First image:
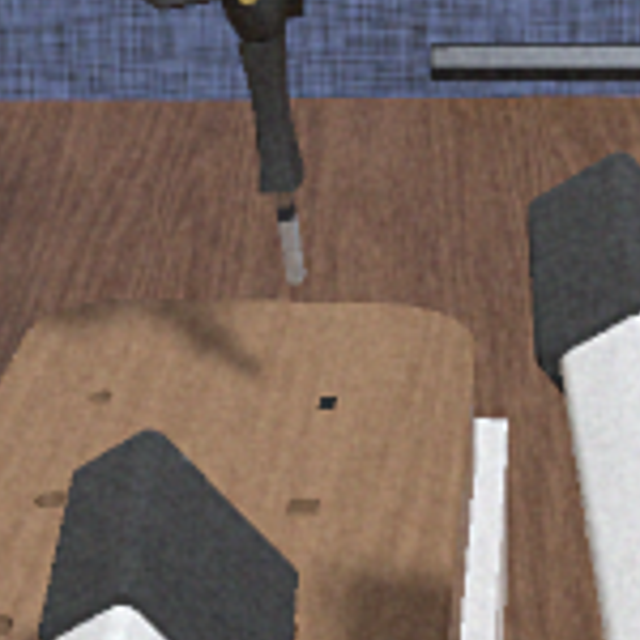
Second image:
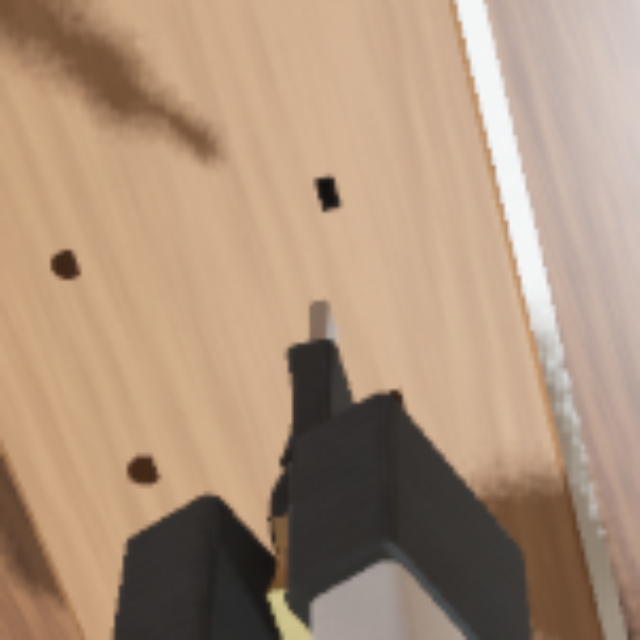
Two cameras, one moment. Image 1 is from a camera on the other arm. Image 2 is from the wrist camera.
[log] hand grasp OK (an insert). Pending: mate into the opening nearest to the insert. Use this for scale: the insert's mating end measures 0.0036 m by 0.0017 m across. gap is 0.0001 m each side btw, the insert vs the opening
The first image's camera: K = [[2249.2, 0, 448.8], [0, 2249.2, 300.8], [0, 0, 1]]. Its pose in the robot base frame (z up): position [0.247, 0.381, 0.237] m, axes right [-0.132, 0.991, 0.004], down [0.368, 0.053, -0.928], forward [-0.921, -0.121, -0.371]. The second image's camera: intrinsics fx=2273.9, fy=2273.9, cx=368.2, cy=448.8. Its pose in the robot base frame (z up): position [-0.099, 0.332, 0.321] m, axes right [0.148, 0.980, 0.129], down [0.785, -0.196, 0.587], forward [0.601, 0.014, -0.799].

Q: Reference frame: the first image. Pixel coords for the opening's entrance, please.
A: [327, 402]

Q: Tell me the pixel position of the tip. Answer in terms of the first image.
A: [295, 279]

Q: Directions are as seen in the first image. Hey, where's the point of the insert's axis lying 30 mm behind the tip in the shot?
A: [259, 15]

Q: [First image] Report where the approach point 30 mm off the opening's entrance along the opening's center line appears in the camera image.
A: [323, 155]

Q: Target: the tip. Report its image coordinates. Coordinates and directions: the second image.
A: [323, 316]

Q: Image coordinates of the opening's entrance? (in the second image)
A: [327, 193]

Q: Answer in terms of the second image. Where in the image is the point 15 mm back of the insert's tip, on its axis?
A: [320, 405]

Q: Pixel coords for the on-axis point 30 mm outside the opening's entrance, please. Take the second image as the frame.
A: [367, 365]

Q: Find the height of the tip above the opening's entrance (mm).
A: 16.3 mm

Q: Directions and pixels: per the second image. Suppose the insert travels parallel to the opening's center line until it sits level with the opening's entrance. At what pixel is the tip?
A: [304, 226]

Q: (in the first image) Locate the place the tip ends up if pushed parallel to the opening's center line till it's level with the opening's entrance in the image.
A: [298, 412]

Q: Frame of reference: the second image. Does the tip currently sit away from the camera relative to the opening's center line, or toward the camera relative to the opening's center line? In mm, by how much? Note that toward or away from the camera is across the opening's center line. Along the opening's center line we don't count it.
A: Away, 3.0 mm

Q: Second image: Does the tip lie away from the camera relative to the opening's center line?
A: Yes

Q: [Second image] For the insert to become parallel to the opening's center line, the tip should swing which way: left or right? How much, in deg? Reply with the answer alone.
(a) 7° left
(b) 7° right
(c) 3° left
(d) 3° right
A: a

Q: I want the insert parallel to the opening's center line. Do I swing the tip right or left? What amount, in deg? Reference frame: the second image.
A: Left, 7°

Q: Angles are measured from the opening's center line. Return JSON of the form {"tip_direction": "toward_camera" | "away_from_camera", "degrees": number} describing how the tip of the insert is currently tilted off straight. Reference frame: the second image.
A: {"tip_direction": "away_from_camera", "degrees": 3}

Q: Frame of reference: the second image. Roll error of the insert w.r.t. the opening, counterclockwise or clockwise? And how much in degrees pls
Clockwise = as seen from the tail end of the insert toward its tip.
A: Unclear from this view: probably between 27° clockwise and 4° counterclockwise. I'd look again from closer, or from another side.

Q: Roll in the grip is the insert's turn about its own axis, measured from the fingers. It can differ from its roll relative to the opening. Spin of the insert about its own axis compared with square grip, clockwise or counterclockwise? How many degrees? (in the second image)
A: Unclear from this view: somewhere between 45° clockwise and 13° clockwise. A closer look or another angle would help.
